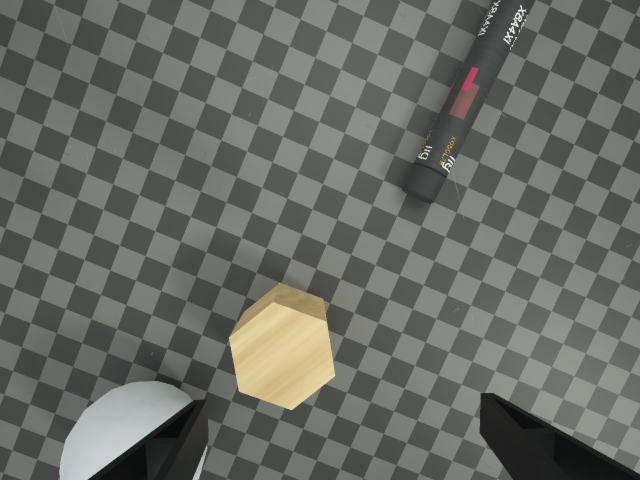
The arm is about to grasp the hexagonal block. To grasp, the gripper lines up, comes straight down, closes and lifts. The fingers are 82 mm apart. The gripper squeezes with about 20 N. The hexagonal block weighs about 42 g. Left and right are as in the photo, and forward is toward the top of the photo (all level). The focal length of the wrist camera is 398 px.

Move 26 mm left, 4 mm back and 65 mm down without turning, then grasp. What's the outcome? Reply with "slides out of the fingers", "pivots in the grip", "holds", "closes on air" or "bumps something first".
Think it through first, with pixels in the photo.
Open fingertips: [186, 352] and [364, 349]
Their height above the table: 36 mm
Way in: clear.
The fingers overlap it by 6 mm from their tips.
Width at the pads: 45 mm
Once gripped, the pads press on it about 5° from head-on.
Weight: about 42 g
Center of mass: [285, 340], 1 mm horizontally from the middle of where it's gripped
The pads can hold that.
Answer: holds
